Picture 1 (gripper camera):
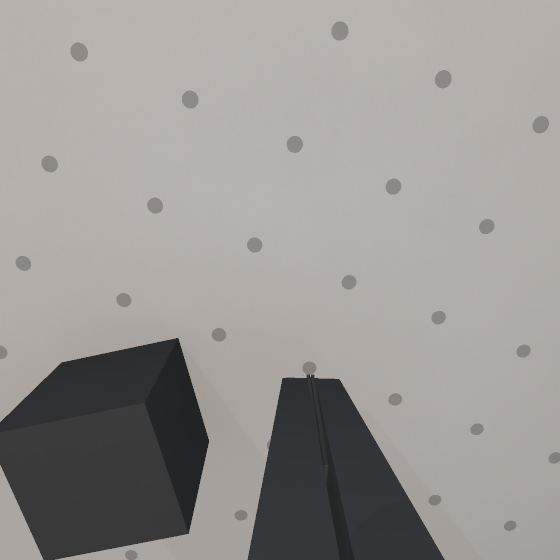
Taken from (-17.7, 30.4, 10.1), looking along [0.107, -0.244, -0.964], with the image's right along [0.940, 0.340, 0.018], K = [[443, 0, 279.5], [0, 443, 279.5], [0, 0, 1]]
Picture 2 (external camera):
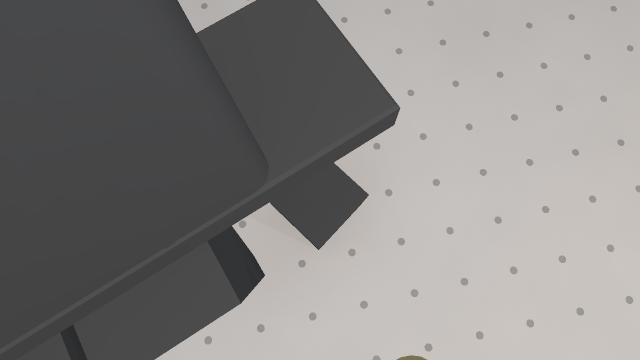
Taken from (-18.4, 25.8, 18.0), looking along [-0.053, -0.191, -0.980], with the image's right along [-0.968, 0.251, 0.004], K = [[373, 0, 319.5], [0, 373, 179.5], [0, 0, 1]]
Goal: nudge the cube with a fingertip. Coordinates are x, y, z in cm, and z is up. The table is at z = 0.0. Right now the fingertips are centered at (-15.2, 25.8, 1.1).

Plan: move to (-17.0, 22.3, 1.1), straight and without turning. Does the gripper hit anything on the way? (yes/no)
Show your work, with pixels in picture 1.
Path of the gripper's tip: (309, 393) to (185, 494)
Height above the table: 1.1 cm to 1.1 cm
After 2.4 cm, a finger hits the cube at (186, 533).
Answer: yes
